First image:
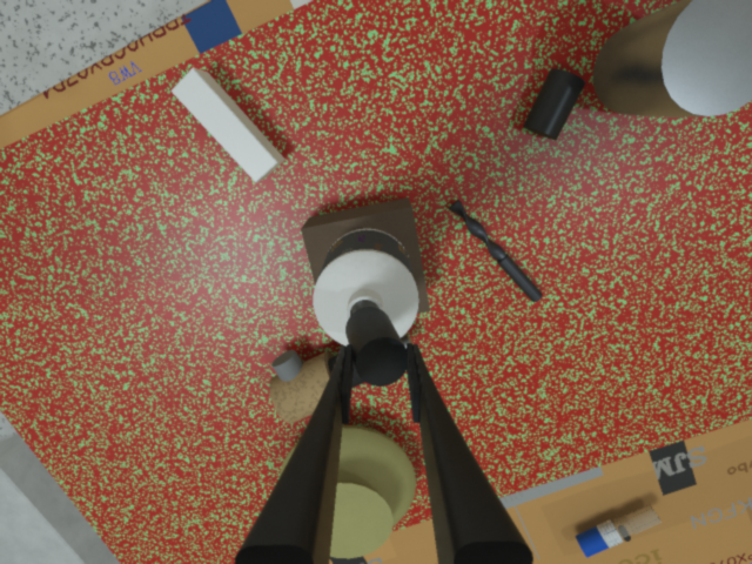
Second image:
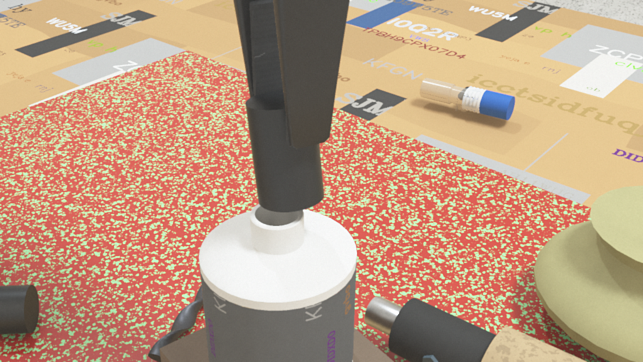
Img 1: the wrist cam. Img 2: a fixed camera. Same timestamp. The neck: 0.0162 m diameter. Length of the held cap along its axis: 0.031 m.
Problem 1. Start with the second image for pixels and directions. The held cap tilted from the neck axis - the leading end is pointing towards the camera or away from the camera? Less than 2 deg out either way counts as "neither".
towards

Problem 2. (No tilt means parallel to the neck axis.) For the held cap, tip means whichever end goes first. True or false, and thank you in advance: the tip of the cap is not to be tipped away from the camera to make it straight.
False

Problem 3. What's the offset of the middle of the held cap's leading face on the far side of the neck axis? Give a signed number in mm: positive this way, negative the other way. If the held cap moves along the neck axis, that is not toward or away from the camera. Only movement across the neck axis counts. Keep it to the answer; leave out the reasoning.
3

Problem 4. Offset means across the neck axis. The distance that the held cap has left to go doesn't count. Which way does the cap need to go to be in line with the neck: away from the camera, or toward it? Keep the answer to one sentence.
It needs to go toward the camera.

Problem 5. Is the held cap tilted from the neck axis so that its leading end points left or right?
right

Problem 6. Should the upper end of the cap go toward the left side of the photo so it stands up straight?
No

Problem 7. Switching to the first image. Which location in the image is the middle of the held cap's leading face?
x=368, y=328

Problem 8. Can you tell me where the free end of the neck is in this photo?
x=365, y=314

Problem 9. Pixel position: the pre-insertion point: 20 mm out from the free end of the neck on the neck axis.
x=364, y=334

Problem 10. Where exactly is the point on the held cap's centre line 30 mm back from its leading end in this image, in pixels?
x=382, y=361

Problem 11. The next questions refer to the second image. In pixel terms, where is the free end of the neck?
x=277, y=213

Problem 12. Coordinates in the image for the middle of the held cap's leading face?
x=291, y=198

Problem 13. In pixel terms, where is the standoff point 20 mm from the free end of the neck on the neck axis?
x=275, y=155

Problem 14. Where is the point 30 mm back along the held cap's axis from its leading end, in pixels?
x=280, y=102

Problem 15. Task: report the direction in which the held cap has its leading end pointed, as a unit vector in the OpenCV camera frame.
[0.09, 0.92, 0.39]

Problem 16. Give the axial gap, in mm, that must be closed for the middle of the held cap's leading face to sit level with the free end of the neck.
3 mm

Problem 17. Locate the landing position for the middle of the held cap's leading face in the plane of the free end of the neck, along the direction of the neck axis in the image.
x=291, y=206

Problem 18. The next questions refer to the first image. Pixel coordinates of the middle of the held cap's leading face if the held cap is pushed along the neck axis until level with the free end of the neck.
x=368, y=325

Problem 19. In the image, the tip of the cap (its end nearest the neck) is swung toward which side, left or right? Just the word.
left

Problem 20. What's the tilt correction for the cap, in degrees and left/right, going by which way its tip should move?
10° right
